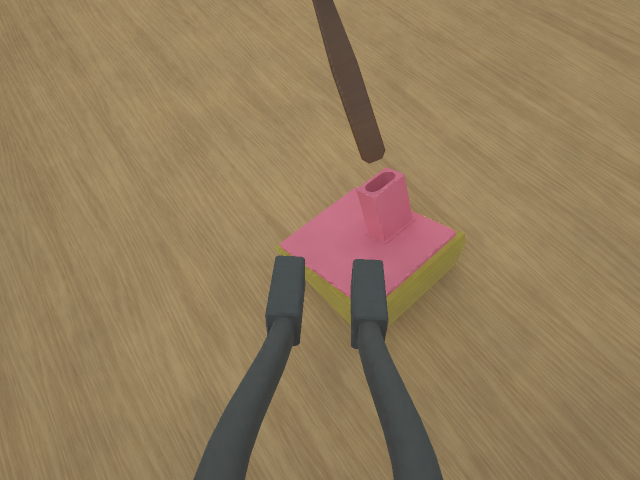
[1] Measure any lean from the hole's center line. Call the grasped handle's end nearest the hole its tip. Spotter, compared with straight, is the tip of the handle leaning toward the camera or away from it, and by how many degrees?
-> Toward the camera, 13°

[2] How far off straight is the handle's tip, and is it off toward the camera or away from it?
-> 13°, toward the camera

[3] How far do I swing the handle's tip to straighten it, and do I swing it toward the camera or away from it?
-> 13°, away from the camera

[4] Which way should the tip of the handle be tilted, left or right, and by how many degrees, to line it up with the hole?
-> Left, 5 degrees

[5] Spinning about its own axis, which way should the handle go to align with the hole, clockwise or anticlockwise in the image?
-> It should go anticlockwise.

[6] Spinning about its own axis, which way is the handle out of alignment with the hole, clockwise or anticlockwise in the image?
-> It's out clockwise.

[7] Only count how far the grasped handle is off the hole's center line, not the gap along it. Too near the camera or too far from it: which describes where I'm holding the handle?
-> Too far from it.

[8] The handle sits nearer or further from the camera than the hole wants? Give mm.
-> Further, 8 mm.

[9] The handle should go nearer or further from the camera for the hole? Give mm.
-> Nearer, 8 mm.
